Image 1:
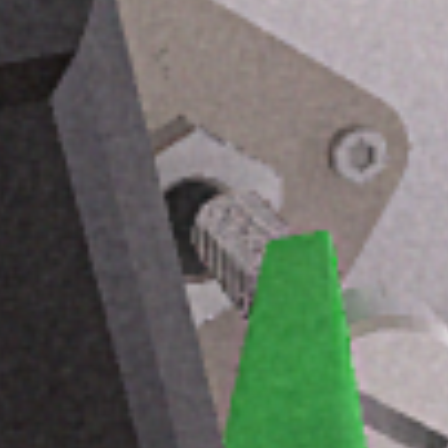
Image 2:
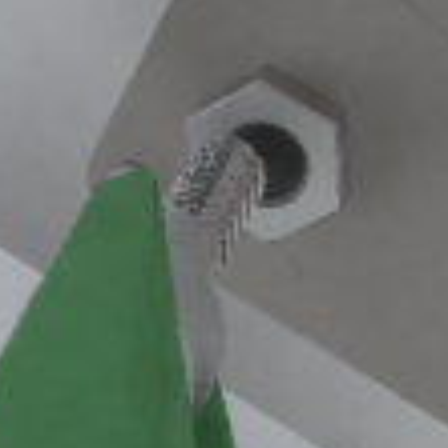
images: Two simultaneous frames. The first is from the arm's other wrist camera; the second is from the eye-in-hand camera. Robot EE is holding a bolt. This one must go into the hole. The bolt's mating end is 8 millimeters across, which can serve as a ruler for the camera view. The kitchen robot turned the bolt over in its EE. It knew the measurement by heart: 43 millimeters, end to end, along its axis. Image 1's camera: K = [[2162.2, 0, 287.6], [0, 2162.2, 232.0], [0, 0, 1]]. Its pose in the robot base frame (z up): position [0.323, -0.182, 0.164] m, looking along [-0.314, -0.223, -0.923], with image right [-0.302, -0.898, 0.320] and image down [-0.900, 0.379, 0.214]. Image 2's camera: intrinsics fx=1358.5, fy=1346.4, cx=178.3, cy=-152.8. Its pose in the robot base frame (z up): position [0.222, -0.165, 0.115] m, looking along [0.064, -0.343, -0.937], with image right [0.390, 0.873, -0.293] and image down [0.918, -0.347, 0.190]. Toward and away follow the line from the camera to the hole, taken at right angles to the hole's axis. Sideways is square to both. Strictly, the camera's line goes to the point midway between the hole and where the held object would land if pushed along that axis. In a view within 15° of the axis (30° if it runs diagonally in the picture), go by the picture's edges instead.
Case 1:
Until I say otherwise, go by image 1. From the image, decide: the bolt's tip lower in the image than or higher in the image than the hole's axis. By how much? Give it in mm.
0.2 mm higher
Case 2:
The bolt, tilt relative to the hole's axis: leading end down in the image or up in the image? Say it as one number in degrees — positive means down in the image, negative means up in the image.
-5
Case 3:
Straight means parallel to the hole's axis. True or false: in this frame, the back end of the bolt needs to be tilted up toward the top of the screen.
True
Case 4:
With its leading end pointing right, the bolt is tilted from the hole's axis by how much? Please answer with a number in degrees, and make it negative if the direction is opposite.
3
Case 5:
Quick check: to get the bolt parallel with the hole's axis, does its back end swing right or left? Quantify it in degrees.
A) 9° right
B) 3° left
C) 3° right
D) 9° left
C
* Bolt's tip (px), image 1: [235, 230]
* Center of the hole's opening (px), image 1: [194, 230]
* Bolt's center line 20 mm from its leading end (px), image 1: [296, 307]
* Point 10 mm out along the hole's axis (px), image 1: [227, 255]
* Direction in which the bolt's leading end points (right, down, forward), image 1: [-0.27, -0.31, 0.91]
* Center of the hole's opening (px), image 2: [263, 164]
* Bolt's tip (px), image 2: [230, 172]
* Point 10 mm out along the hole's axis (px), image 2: [239, 206]
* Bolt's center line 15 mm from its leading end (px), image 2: [196, 225]
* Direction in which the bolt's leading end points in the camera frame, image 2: [0.25, -0.10, 0.96]
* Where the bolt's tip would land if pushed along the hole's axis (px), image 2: [234, 165]
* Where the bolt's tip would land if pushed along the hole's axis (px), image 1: [228, 226]
